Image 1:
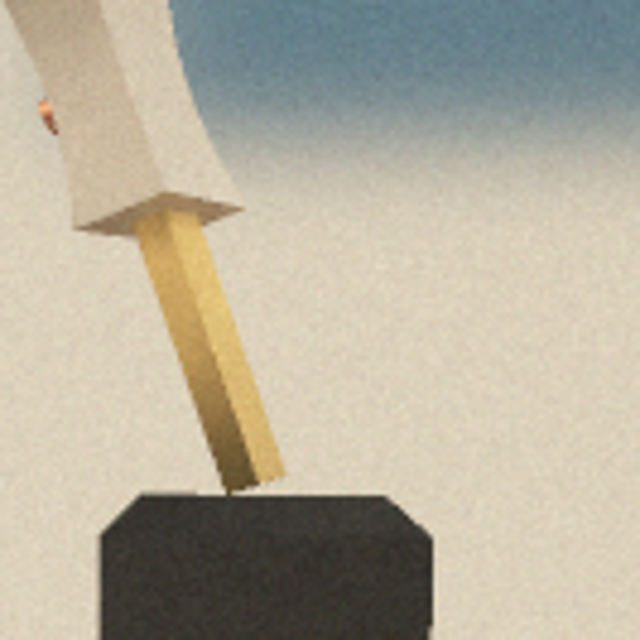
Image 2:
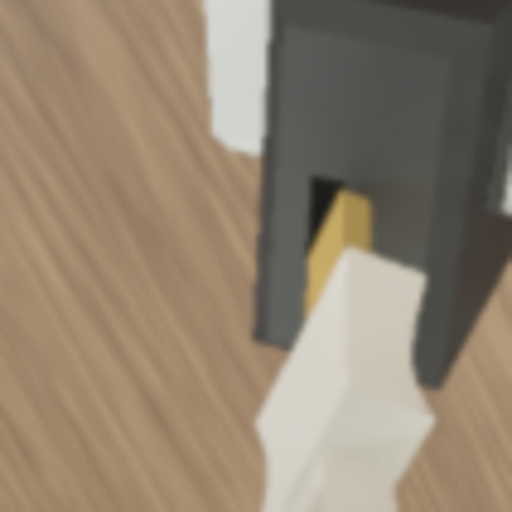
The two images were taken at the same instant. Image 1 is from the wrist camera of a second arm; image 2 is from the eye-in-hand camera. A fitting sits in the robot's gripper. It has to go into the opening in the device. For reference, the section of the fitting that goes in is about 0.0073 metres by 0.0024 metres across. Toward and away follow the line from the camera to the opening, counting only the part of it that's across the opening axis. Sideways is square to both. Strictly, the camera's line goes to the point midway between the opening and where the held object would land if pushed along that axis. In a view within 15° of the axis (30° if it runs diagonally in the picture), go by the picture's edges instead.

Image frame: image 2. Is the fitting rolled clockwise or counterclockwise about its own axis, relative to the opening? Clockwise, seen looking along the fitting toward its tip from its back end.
Clockwise

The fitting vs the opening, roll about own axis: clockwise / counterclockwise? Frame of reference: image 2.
Clockwise

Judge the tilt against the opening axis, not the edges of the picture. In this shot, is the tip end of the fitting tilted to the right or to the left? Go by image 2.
It's tilted to the left.

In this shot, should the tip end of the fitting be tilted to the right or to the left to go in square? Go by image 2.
It should be tilted to the right.

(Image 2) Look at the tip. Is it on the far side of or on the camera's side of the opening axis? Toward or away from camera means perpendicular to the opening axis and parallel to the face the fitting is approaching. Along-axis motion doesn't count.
Camera's side

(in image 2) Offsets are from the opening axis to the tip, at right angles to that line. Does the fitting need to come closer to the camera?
No.
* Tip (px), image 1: [257, 485]
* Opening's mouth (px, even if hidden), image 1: [279, 498]
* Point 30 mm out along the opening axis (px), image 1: [284, 33]
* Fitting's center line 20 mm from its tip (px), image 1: [156, 194]
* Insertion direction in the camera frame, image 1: [-0.01, 1.00, 0.08]
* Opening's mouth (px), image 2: [325, 220]
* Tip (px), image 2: [338, 227]
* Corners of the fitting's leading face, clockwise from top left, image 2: [342, 188], [368, 198], [333, 265], [308, 256]
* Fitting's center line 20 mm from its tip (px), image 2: [337, 364]
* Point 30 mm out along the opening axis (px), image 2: [185, 408]
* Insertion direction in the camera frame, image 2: [0.38, -0.57, 0.73]
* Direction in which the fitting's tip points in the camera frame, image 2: [0.04, -0.64, 0.77]
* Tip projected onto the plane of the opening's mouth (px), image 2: [341, 223]
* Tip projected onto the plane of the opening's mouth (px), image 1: [257, 498]

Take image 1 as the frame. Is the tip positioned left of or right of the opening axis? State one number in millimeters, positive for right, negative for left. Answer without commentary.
-1

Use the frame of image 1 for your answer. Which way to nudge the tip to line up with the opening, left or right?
Right

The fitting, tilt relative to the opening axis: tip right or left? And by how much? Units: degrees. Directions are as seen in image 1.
20° right

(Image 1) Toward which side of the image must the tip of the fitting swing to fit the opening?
Left
